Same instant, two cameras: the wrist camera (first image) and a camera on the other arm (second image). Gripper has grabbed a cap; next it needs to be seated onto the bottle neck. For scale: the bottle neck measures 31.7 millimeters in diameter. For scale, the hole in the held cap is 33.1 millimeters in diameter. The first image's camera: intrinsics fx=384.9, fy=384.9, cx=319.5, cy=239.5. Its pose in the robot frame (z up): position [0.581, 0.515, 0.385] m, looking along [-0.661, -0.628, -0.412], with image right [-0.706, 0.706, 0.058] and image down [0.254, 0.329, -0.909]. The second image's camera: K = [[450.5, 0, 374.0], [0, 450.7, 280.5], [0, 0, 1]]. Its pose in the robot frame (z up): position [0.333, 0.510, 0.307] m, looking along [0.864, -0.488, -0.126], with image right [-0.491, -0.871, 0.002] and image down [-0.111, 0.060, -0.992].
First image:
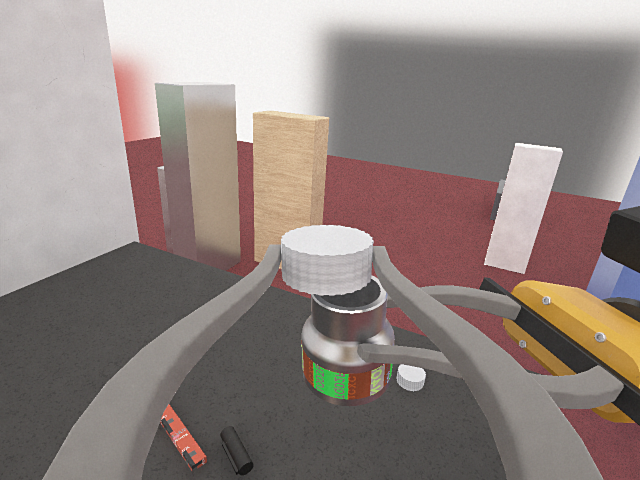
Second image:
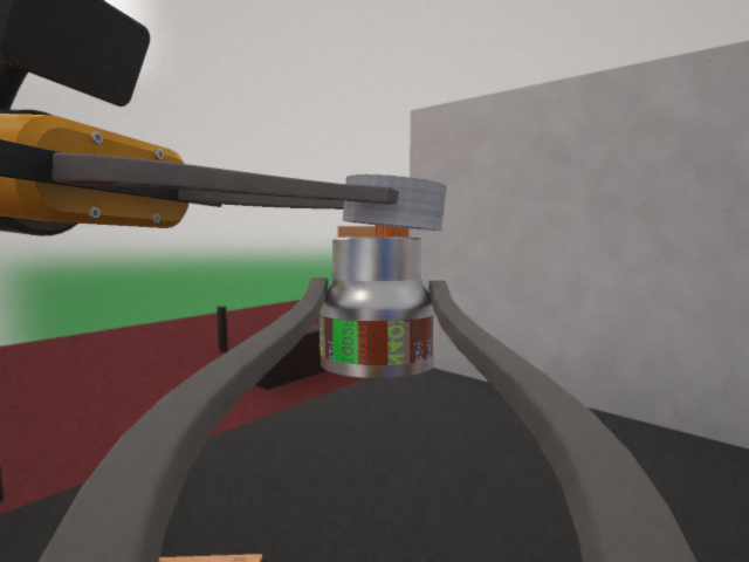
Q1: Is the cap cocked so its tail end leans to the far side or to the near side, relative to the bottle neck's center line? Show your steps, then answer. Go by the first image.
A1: If it were straight, the cap would be seen about 59° from end-on
It's seen about 65° from end-on
Its tail end leans 65 - 59 = 6° to the far side, so its leading end points to the near side
So: Far side

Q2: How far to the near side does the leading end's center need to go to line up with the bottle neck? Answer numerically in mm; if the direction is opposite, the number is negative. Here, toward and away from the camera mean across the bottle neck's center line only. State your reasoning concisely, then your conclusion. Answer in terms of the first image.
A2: The first image: leading end at (326, 274), bottle neck at (349, 288)
The second image: leading end at (391, 225), bottle neck at (377, 238)
Let g be the gap along the axis, d the offset away from the first image's camera, and s the offset to the right in the first image
s ≈ -9.4 mm
In the first image it looks 5.4 mm out along the axis: 0.84 g + 0.54 d + 0.02 s = 5.4
In the second image it looks 5.4 mm across the axis (right is positive): 0.95 d - 0.31 s = 5.4
Solving: g = 5.0 mm, d = 2.6 mm
So: 2.6

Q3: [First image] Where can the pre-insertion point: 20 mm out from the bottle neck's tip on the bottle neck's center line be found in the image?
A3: (350, 245)

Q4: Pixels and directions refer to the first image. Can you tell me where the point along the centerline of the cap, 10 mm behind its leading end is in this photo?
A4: (326, 252)

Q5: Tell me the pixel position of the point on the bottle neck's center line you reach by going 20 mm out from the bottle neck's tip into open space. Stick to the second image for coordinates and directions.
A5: (377, 181)

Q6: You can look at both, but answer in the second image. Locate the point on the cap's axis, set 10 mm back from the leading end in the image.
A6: (394, 198)

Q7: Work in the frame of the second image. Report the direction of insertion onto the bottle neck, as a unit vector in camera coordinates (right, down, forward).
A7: [0.00, 1.00, 0.06]

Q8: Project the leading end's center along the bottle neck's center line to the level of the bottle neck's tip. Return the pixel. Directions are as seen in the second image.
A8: (391, 239)

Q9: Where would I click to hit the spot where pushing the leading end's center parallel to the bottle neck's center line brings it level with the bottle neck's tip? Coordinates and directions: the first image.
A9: (326, 285)
